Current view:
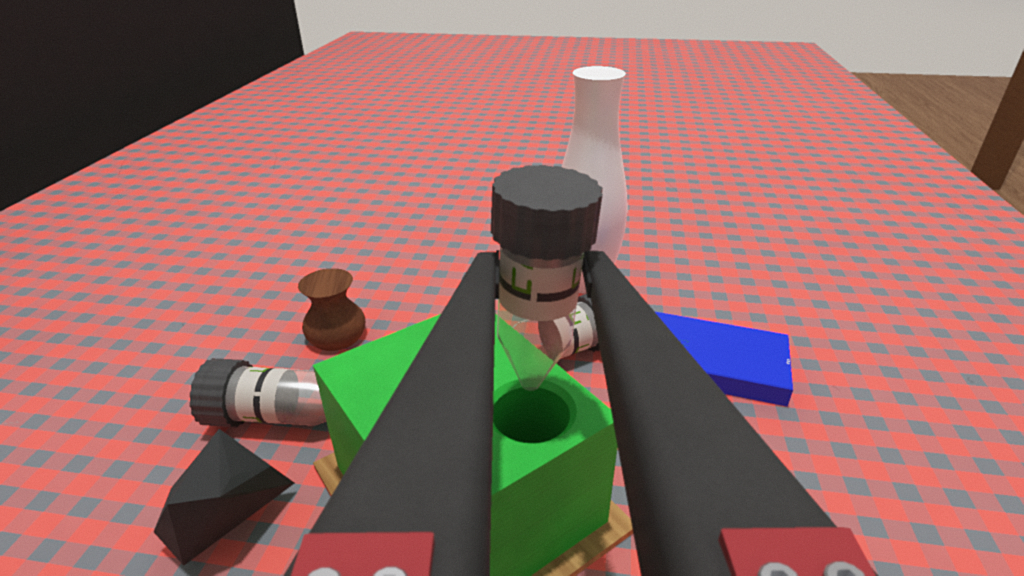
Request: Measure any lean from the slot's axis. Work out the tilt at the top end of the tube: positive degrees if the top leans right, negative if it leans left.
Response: +3°
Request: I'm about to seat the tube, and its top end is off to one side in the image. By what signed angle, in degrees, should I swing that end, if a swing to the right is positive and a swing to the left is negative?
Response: -3°
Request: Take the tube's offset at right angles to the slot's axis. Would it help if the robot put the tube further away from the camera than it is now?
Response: No
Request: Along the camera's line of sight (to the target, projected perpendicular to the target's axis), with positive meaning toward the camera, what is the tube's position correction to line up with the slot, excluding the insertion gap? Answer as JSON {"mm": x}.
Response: {"mm": 4.7}
